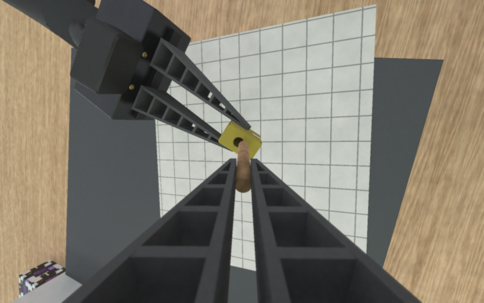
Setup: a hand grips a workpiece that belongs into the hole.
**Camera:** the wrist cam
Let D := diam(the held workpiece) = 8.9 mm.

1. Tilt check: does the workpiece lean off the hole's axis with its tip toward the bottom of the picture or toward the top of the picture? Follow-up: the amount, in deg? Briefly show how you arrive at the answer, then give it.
Tip at [243, 145]
50 mm back along its center line: [243, 167]
If it were straight, that would be at [240, 166]
The difference has a component of 1.3 px toward the bottom of the picture
At about 1.46 px/mm, that's 1.3 / 1.46 = 0.9 mm
Its tail end leans asin(0.9 / 50) = 1° that way, so its tip points toward the top of the picture
Answer: Up, 1°
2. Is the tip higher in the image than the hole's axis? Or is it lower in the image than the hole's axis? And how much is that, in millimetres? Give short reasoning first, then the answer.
Tip at [243, 145], hole at [238, 142]
Gap along the axis ≈ 1.4 mm
Pushed straight in, it lands at [243, 145]
Its miss has a component of 2.6 px toward the bottom of the picture
Scale that way ≈ 1.07 px/mm
Offset = 2.6 / 1.07 = 2.4 mm
Answer: Lower, 2.4 mm
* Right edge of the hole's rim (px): [243, 142]
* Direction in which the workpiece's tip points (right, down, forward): [0.01, -0.31, 0.95]
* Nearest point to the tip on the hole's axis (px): [238, 142]
